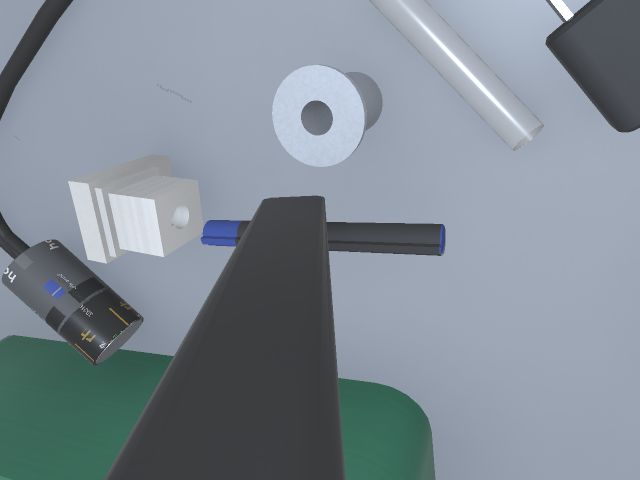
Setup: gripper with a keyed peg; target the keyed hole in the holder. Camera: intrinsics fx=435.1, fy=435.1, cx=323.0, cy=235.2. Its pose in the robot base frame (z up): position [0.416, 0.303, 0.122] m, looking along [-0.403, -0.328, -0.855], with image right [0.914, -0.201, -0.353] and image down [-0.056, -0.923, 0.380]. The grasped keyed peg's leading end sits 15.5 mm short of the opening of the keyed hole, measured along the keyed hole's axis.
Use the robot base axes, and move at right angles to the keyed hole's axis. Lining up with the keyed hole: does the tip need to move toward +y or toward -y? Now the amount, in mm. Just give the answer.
0.2 mm -y
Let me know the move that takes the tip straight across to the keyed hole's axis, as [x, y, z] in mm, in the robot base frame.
[0.0, -0.2, -7.6]
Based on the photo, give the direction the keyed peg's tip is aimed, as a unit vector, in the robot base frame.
[-1.00, 0.08, -0.02]
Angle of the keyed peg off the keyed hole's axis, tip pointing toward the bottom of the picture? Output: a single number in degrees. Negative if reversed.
6.0
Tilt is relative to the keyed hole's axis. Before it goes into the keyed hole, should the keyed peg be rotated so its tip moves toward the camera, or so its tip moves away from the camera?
It should be rotated so its tip moves toward the camera.
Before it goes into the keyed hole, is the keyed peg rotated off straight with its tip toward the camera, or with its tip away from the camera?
It's rotated with its tip away from the camera.
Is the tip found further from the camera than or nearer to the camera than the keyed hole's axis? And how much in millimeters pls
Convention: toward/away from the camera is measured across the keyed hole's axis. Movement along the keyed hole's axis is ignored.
6.9 mm nearer
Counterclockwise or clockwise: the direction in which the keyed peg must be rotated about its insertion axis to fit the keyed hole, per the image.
clockwise
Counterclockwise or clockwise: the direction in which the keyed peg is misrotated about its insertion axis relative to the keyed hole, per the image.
counterclockwise
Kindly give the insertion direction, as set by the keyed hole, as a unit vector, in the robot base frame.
[-0.98, 0.21, 0.00]
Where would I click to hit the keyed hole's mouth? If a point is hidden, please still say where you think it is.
[181, 217]
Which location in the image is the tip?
[210, 232]
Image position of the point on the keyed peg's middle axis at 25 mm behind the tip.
[289, 235]
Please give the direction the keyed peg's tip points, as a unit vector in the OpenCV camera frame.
[-0.92, -0.03, 0.39]
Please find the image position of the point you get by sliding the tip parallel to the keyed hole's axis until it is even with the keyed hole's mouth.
[164, 225]
